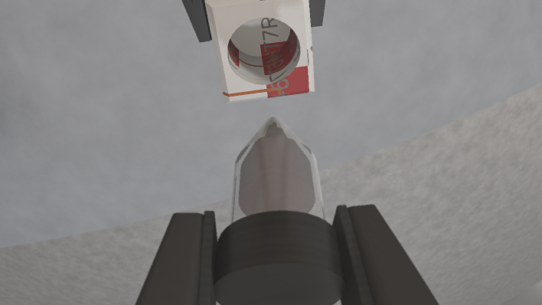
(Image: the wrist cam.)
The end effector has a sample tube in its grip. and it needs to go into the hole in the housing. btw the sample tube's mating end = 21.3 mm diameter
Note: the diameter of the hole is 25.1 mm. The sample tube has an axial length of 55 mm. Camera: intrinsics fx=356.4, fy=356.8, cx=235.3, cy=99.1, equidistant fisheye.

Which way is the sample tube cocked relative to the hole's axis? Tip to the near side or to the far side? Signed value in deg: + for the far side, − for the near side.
-1
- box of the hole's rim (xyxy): [227, 17, 300, 84]
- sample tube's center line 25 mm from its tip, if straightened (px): [282, 183]
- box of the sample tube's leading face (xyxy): [264, 116, 282, 131]
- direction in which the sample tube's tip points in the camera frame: [0.06, -0.55, 0.83]
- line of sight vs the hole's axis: 25 degrees
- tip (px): [273, 124]
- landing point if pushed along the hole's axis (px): [267, 84]

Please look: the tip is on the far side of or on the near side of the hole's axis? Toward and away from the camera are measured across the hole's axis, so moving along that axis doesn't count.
far side

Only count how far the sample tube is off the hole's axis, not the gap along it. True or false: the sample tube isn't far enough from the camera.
False
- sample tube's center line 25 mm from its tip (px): [276, 185]
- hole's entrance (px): [264, 52]

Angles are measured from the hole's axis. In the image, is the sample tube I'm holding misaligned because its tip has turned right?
Yes

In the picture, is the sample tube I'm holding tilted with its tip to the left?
No
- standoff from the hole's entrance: 23.9 mm
